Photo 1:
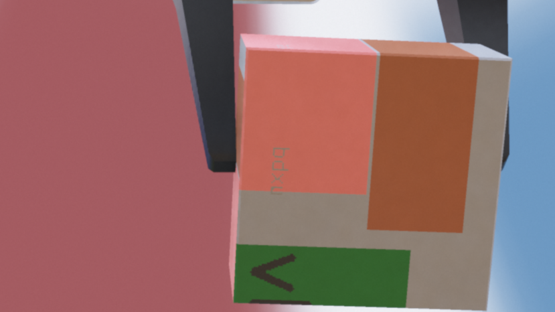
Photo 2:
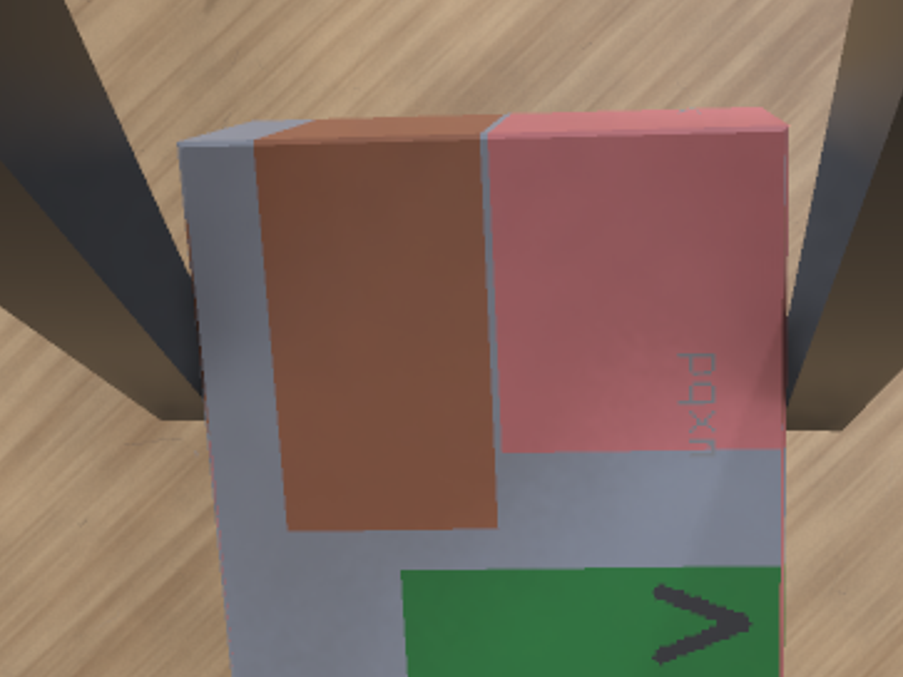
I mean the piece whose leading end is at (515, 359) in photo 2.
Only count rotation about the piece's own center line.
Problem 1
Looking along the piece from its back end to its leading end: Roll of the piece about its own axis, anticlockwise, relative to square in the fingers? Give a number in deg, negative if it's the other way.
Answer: 2.0
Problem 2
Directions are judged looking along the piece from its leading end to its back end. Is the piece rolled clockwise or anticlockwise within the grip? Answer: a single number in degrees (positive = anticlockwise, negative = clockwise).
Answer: -2.0
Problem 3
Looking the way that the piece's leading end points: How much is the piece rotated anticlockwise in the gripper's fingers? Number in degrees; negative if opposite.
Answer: 2.0
